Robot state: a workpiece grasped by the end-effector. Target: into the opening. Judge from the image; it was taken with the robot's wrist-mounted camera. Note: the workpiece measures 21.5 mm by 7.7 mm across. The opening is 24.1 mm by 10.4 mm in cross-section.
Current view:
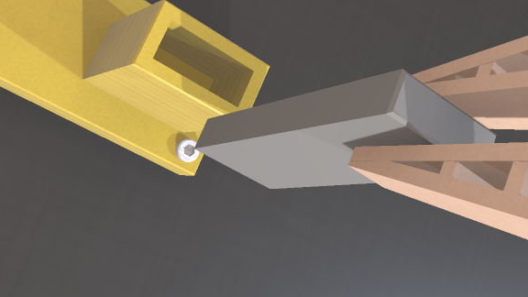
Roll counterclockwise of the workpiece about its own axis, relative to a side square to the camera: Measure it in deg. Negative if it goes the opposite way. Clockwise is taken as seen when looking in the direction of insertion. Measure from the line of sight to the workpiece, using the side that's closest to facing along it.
-34
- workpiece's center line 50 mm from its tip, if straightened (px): [367, 152]
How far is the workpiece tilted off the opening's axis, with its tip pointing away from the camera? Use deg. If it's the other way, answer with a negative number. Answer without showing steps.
+1
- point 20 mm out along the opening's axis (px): [245, 55]
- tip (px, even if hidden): [238, 154]
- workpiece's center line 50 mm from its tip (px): [361, 136]
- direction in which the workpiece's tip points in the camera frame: [-0.57, 0.09, 0.81]
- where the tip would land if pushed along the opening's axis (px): [225, 155]
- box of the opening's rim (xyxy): [152, 20, 254, 107]
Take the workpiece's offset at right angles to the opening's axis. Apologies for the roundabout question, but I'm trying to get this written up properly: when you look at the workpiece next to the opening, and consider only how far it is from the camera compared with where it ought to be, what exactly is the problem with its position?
It's too far from the camera
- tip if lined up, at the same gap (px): [218, 61]
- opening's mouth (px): [205, 65]
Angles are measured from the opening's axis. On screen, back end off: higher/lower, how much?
Higher, 3°
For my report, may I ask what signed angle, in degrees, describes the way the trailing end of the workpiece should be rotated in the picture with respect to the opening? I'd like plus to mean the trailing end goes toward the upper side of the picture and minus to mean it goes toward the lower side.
-3°
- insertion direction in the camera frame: [-0.60, 0.03, 0.80]
